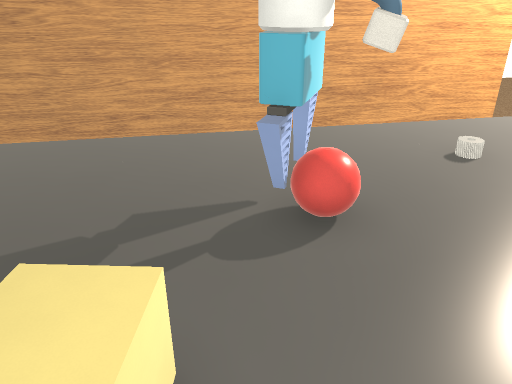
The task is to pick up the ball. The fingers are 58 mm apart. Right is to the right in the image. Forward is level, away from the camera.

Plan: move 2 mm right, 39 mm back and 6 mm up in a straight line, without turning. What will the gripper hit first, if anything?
The ball
